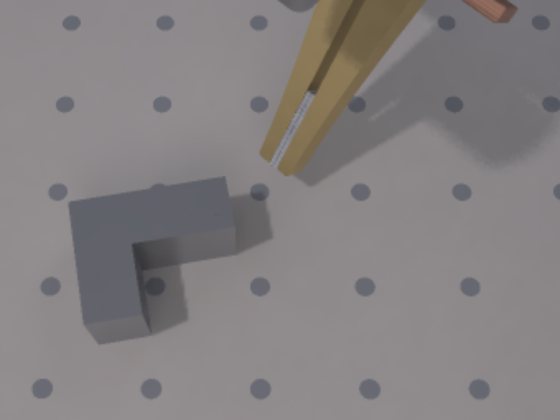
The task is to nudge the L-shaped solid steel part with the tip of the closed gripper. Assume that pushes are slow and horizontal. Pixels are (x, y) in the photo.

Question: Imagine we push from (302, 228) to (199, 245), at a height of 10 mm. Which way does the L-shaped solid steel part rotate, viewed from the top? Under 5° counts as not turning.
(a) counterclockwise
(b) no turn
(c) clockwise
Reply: b
